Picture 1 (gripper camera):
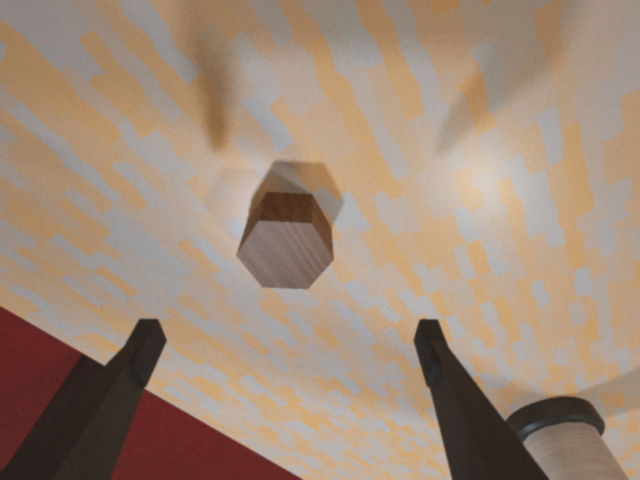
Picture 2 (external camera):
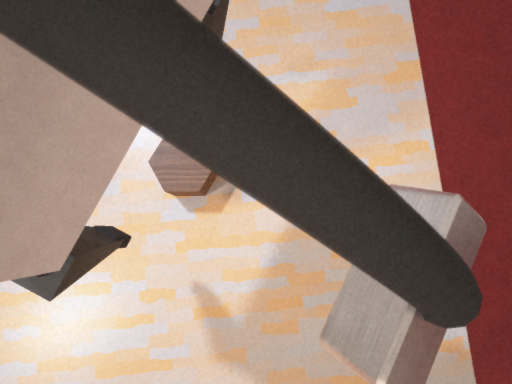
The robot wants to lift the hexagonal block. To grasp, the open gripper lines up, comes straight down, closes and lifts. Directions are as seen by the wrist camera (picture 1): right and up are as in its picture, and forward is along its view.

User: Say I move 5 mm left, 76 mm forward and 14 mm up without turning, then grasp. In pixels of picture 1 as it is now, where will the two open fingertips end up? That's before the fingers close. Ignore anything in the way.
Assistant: (212, 275) and (373, 276)

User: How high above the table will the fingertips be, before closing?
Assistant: 13 mm

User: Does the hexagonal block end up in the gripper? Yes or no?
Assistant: No
